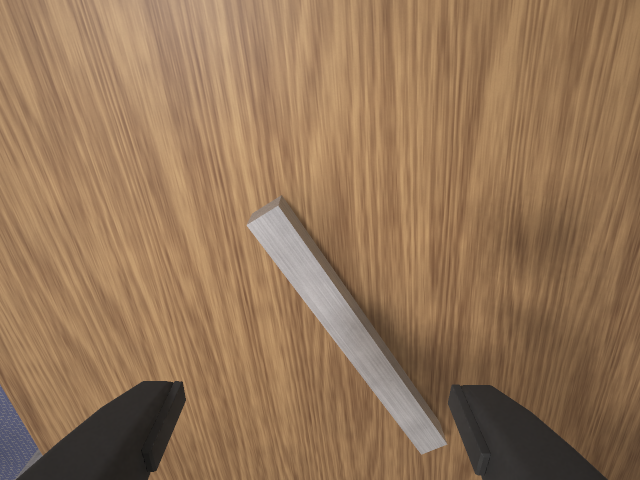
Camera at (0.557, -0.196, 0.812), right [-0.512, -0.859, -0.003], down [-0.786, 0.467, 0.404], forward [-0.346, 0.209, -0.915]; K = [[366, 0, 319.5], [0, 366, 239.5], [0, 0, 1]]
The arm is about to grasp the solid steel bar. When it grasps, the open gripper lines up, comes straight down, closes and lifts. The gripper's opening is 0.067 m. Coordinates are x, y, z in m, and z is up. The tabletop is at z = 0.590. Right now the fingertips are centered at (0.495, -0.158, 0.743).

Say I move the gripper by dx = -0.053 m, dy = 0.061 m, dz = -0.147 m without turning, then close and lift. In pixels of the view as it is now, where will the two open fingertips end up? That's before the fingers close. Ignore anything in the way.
(235, 309) and (330, 310)

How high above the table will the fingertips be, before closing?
0.006 m

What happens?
A finger hits the solid steel bar on the way in.
